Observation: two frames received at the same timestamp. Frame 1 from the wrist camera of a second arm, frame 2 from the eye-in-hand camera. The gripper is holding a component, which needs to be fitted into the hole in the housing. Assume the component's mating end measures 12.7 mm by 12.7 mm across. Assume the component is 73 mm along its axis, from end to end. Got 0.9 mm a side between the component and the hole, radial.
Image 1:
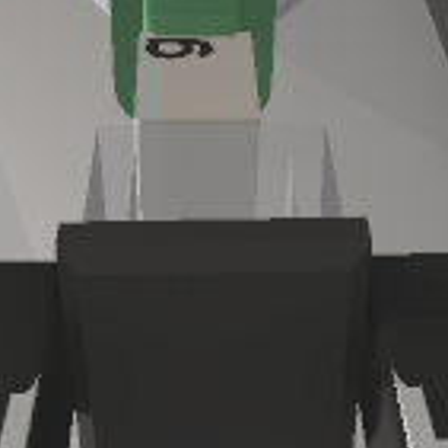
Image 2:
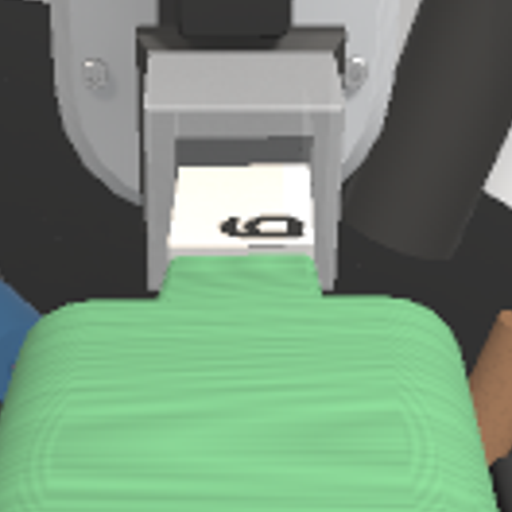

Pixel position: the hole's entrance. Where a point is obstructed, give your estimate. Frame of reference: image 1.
(213, 219)
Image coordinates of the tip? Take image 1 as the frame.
(197, 172)
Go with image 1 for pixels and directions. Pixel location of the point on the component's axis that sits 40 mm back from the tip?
(193, 9)
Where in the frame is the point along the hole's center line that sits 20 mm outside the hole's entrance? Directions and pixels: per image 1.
(211, 123)
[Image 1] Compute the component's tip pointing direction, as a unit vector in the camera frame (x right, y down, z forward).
[0.03, 0.65, -0.76]
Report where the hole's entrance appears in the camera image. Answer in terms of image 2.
(242, 203)
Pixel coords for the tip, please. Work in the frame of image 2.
(244, 225)
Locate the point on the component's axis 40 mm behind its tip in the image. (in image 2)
(237, 432)
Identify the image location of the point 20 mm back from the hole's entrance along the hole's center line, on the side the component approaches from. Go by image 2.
(247, 288)
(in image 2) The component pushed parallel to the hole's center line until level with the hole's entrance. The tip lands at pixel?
(242, 189)
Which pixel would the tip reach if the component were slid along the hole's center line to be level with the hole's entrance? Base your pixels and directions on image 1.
(197, 219)
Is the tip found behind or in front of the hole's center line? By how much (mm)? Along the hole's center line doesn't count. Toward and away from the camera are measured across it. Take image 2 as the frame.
In front, 2 mm
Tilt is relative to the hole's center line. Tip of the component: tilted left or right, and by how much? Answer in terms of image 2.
Right by 2°
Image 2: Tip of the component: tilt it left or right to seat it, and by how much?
Left by 2°
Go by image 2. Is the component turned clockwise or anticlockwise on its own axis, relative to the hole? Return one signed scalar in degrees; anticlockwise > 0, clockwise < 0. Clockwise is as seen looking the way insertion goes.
2
